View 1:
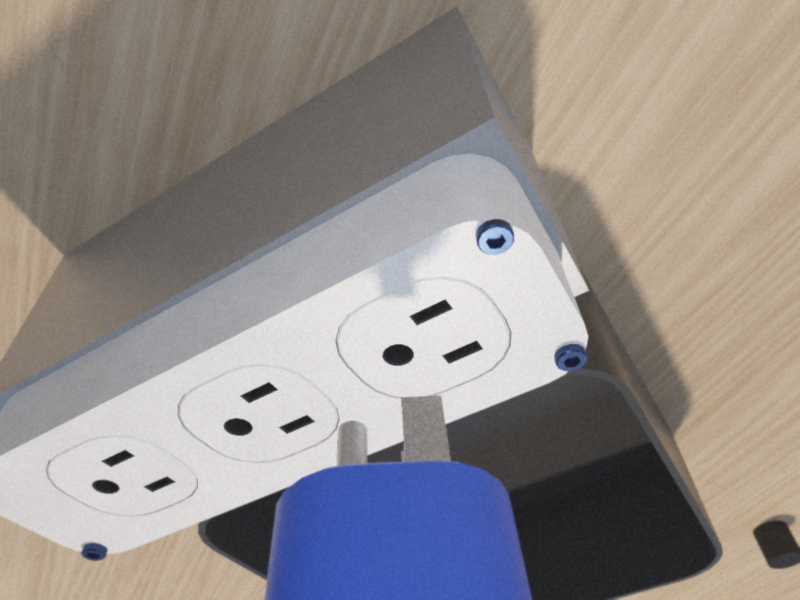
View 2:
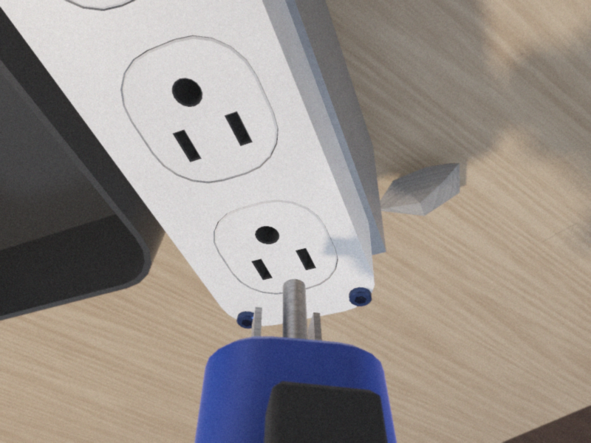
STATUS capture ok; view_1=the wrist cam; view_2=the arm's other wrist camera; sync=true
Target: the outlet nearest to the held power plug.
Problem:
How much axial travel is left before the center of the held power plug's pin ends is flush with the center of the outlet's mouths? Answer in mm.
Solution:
22.6 mm
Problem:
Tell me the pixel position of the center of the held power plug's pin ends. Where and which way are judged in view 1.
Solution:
(388, 426)
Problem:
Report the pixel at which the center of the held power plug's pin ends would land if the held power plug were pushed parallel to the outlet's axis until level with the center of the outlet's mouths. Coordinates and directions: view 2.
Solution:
(295, 233)
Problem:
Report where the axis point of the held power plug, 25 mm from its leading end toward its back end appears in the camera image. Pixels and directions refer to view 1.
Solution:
(395, 571)
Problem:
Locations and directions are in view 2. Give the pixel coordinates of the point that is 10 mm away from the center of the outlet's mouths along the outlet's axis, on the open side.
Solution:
(272, 279)
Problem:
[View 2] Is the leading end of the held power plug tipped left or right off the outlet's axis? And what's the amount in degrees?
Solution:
left, 4.8 degrees
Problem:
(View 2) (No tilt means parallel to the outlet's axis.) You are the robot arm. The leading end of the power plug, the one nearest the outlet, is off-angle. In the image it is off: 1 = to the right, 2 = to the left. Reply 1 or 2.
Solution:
2
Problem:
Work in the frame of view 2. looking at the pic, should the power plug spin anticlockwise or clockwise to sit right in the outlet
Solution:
anticlockwise
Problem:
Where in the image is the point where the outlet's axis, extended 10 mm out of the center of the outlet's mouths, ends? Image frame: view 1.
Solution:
(427, 382)
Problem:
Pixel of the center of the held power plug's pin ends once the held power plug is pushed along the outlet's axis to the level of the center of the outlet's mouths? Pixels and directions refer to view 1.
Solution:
(385, 329)
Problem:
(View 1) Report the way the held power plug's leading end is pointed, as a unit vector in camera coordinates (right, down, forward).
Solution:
[-0.05, -0.59, 0.80]
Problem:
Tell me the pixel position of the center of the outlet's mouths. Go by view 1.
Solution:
(424, 343)
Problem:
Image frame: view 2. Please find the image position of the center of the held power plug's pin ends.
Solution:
(289, 302)
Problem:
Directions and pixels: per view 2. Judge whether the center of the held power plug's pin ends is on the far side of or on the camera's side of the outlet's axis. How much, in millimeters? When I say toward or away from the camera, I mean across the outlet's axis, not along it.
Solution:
camera's side, 7.0 mm
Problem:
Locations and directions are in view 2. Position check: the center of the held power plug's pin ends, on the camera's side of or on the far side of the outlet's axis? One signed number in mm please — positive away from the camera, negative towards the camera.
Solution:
-7.0
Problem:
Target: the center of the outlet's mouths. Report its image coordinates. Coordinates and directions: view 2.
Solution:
(276, 251)
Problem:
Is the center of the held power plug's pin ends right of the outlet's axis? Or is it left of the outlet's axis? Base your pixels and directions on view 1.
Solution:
left
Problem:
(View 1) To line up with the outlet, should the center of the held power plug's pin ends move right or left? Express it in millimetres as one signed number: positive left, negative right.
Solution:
-7.1
